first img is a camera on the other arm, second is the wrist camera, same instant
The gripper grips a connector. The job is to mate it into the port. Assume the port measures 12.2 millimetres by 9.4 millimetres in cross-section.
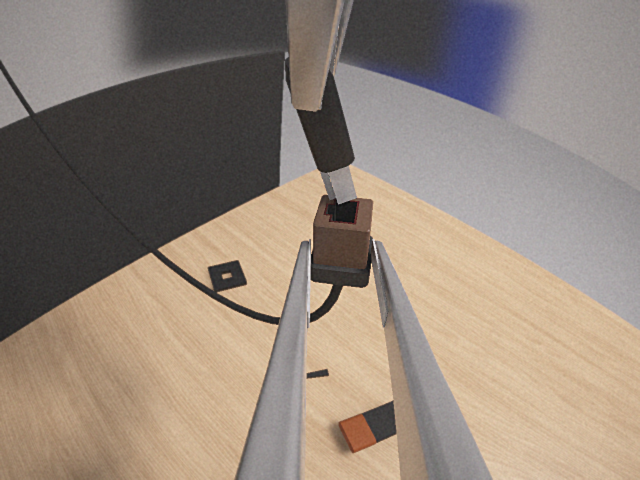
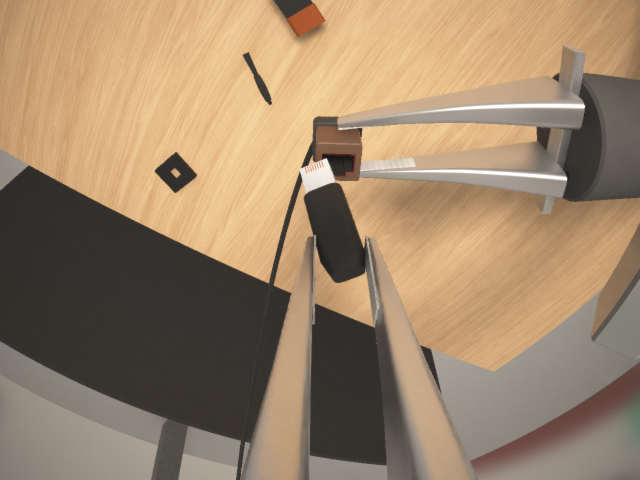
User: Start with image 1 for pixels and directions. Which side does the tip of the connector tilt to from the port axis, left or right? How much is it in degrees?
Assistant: Right, 14.0°
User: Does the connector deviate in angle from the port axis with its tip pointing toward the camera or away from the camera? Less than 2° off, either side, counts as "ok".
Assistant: Away
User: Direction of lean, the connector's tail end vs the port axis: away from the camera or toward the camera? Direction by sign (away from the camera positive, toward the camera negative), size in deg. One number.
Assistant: -12.7
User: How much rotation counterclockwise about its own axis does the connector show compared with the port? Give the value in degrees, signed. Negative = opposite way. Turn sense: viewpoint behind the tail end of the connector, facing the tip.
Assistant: 21.1
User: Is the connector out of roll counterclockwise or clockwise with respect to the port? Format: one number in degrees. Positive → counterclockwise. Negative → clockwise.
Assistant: 21.1
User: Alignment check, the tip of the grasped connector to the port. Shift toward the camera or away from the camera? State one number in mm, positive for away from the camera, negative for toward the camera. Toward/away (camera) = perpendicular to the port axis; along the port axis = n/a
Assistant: -9.3
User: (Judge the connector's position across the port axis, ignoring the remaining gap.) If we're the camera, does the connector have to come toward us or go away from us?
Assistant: toward us
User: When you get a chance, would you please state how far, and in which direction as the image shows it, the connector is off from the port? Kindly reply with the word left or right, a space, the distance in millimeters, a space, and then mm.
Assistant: left 0.8 mm
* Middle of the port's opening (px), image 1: (344, 211)
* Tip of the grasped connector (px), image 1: (343, 190)
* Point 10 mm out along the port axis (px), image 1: (346, 184)
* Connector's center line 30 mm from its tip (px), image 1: (321, 117)
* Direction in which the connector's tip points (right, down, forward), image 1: [0.26, 0.62, 0.74]
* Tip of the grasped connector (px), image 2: (315, 168)
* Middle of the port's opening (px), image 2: (338, 162)
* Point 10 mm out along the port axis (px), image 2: (339, 176)
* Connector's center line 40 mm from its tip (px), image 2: (341, 251)
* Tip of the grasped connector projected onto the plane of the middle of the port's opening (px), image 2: (315, 165)
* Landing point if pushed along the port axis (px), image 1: (343, 195)
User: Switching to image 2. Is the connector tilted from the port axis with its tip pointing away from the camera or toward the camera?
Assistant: Toward
